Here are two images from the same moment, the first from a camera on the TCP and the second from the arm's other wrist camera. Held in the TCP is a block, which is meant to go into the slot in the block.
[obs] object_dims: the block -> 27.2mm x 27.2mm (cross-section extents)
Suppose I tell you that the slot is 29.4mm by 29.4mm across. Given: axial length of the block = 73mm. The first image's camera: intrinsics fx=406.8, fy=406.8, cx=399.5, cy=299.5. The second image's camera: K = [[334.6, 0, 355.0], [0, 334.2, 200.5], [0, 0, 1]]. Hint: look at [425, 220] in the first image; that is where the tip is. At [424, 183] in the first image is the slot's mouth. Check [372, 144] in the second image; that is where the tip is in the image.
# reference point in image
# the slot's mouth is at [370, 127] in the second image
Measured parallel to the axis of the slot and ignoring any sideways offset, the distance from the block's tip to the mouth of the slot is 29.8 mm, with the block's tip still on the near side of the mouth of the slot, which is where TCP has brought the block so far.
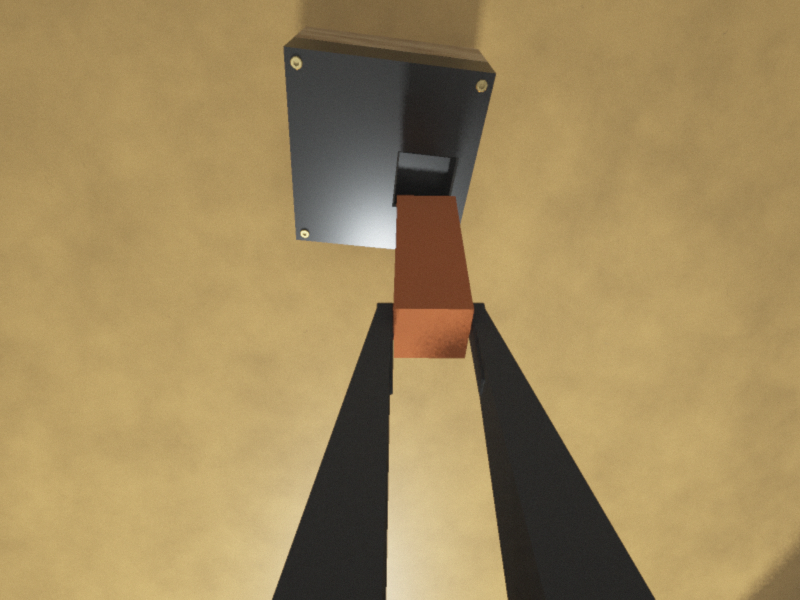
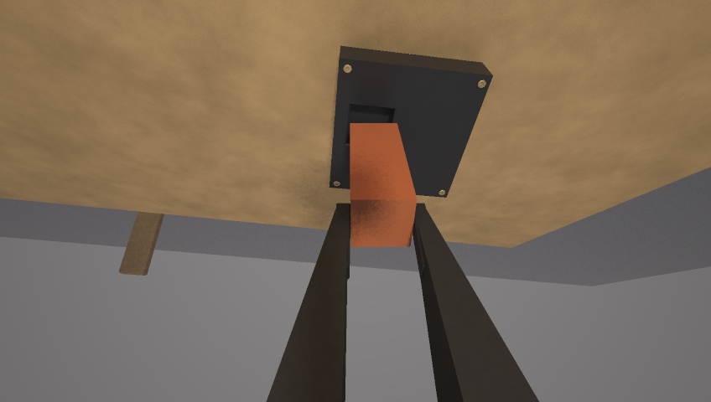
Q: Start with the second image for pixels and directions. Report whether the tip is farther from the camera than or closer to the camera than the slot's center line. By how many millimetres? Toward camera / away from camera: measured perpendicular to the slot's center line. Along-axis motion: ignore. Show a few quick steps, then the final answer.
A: The second image: tip at [372, 144], slot at [370, 127]
The first image: tip at [425, 220], slot at [424, 183]
Let g be the gap along the axis, d the offset away from the second image's camera, and s the offset to the right in the second image
s ≈ 1.1 mm
In the second image it looks 9.8 mm out along the axis: 0.48 g + 0.88 d = 9.8
In the first image it looks 17.4 mm out along the axis: 0.43 g - 0.9 d - 0.04 s = 17.4
Solving: g = 29.8 mm, d = -5.1 mm
So: closer, 5.1 mm
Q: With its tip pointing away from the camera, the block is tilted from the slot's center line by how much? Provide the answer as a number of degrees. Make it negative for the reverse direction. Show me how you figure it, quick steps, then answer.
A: Tip at [372, 144]
50 mm back along its center line: [378, 192]
If it were straight, that would be at [376, 197]
The difference has a component of 4.7 px closer to the camera
At about 1.56 px/mm, that's 4.7 / 1.56 = 3.0 mm
Its back end leans asin(3.0 / 50) = 3° that way, so its tip points farther from the camera
So: 3
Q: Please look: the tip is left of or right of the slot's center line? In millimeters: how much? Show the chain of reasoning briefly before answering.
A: Tip at [372, 144], slot at [370, 127]
Gap along the axis ≈ 29.8 mm
Pushed straight in, it lands at [371, 120]
Its miss has a component of 1.7 px right
Scale that way ≈ 1.48 px/mm
Offset = 1.7 / 1.48 = 1.1 mm
So: right, 1.1 mm
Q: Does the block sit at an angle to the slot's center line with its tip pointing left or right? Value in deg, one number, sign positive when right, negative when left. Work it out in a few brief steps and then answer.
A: Tip at [372, 144]
50 mm back along its center line: [378, 192]
If it were straight, that would be at [376, 197]
The difference has a component of 1.9 px right
At about 2.05 px/mm, that's 1.9 / 2.05 = 0.9 mm
Its back end leans asin(0.9 / 50) = 1° that way, so its tip points left
So: -1
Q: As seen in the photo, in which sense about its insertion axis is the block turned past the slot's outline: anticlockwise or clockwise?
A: anticlockwise
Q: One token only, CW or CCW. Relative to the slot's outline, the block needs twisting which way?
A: CW
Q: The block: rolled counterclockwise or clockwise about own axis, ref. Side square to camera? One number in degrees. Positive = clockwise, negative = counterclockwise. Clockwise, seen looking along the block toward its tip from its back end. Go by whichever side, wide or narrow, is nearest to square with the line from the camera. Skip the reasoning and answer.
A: 8
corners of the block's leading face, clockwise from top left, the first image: [397, 195], [455, 195], [450, 243], [397, 242]
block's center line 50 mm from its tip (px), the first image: [428, 291]
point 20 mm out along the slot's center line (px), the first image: [425, 201]
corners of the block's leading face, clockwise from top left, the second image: [350, 123], [397, 122], [393, 163], [350, 163]
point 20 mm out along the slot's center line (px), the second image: [371, 143]
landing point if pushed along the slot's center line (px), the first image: [422, 192]
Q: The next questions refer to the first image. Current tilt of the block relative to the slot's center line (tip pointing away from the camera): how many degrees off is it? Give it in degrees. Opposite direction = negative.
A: -3
